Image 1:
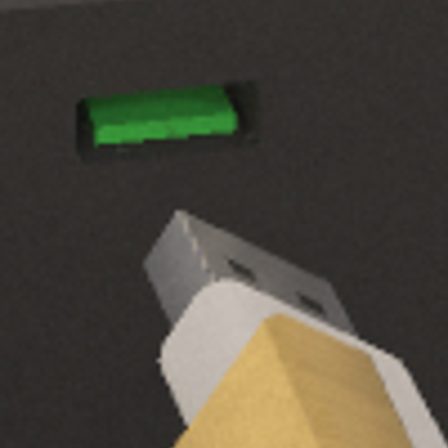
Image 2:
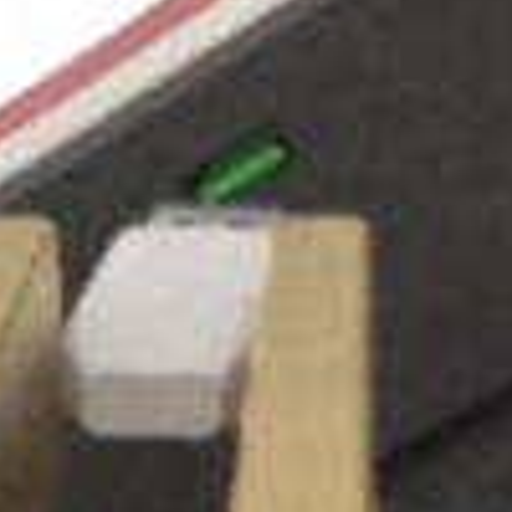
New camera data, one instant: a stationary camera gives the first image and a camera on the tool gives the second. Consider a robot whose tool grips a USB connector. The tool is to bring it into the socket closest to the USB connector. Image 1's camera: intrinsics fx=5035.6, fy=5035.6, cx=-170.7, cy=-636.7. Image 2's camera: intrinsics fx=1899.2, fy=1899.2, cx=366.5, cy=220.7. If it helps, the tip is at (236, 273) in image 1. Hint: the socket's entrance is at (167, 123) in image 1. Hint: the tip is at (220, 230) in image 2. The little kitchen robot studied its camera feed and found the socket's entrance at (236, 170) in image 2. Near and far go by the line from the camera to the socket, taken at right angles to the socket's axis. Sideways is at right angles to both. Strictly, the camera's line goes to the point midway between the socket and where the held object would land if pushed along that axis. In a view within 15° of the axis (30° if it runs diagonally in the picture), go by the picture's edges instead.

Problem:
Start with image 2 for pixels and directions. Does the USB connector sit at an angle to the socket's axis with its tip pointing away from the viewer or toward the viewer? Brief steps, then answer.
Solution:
If it were straight, the USB connector would be seen about 19° from end-on
It's seen about 18° from end-on
Its rear end leans 19 - 18 = 1° toward the viewer, so its tip points away from the viewer
So: Away
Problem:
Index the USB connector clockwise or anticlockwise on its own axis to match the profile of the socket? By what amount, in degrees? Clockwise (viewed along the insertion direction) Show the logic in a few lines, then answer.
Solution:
Across its tip, its midline runs from (156, 230) to (284, 231)
Matched to the socket, that would run from (167, 263) to (273, 197)
So it's rolled about 33° clockwise
So: 33 degrees anticlockwise
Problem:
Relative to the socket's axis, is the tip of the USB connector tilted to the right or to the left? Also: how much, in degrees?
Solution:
2 degrees right
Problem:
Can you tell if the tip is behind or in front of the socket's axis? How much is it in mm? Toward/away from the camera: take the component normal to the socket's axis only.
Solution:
0.0 mm
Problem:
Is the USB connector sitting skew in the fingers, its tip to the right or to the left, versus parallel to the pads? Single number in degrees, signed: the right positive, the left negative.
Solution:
2
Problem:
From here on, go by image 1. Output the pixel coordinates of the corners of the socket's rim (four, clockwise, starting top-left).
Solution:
(75, 98), (259, 80), (258, 147), (75, 165)
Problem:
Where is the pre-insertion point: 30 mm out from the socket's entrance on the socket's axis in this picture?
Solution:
(276, 361)
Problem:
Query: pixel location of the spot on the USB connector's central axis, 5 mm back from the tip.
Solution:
(255, 311)
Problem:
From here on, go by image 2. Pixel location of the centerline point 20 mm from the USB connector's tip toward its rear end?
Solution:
(193, 297)
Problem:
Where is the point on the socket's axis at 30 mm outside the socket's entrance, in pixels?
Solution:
(210, 269)
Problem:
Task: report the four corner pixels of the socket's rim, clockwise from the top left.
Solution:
(171, 181), (273, 118), (300, 158), (199, 221)
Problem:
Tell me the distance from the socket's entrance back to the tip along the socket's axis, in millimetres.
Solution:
19.5
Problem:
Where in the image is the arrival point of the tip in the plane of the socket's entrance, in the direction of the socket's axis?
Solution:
(235, 169)
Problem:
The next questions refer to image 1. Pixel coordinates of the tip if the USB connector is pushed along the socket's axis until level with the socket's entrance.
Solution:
(167, 122)
